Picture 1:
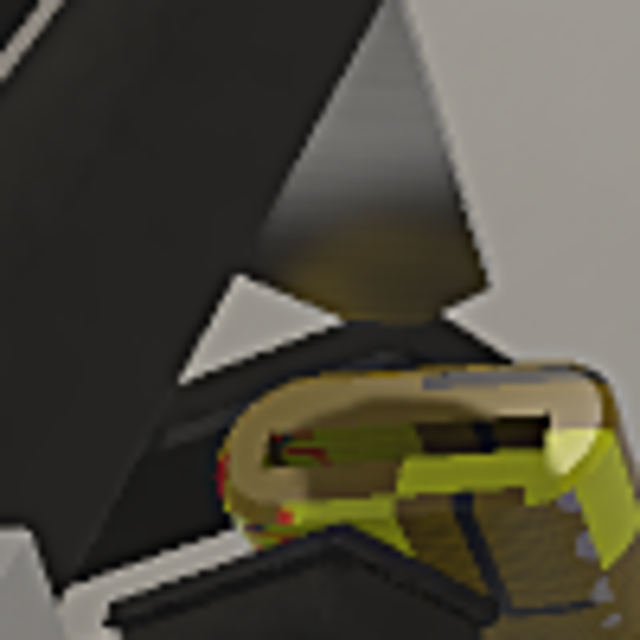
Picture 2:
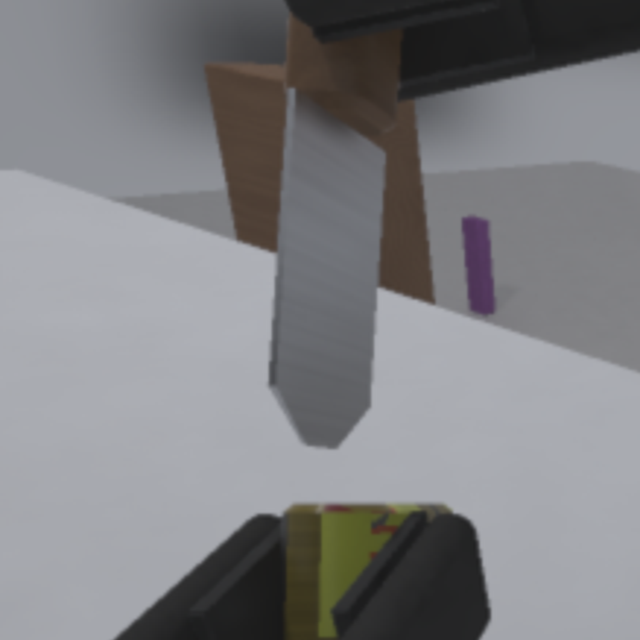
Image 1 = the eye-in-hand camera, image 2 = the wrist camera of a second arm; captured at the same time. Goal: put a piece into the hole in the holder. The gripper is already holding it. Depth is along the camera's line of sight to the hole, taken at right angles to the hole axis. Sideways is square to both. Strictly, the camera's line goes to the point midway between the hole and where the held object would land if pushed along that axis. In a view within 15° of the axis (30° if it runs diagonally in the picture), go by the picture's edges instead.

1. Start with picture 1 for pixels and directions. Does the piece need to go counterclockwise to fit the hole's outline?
Yes

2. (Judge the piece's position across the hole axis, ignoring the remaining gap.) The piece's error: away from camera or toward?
Away from the camera.

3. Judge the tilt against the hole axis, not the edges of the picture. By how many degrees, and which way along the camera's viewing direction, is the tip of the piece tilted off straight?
2° away from the camera

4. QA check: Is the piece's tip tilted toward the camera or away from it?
The tip is tilted 2° away from the camera.

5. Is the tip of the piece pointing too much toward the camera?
No
